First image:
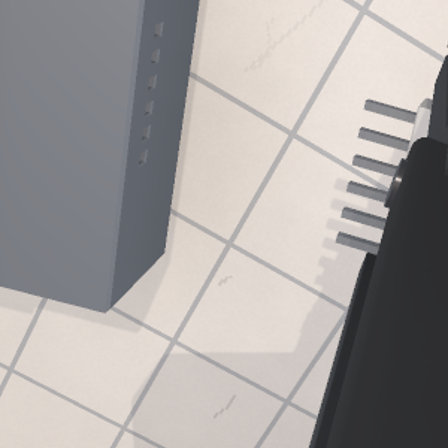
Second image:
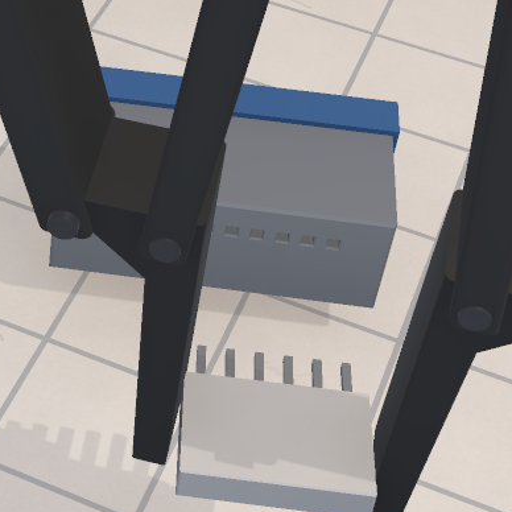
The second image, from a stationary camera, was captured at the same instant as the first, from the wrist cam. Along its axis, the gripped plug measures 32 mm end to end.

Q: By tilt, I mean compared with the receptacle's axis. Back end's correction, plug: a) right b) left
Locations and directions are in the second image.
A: b

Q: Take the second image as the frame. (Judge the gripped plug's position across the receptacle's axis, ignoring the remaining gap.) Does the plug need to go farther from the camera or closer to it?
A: Farther from the camera, by 10.3 mm.

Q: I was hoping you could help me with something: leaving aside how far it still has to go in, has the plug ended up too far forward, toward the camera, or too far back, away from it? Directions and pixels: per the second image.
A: forward

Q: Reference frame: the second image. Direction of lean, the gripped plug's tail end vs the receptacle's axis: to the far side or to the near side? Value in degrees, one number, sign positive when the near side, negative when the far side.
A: 5

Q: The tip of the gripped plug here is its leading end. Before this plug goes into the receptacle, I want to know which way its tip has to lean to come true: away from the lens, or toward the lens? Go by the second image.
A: Toward the lens

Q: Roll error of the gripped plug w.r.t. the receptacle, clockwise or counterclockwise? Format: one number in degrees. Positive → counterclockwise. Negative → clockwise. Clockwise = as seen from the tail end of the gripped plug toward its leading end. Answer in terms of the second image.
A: 0

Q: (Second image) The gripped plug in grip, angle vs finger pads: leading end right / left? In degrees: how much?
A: 8° left
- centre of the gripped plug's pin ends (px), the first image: [351, 172]
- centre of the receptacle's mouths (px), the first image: [150, 96]
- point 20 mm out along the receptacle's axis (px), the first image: [255, 124]
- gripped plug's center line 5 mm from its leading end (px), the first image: [378, 180]
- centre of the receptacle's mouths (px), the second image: [269, 236]
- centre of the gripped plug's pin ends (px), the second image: [273, 357]
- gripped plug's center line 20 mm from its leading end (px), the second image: [274, 441]
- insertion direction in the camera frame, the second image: [0.13, -0.66, 0.74]
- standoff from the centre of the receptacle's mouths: 40.5 mm
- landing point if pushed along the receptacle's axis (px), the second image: [277, 199]
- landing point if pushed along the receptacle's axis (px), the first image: [121, 112]
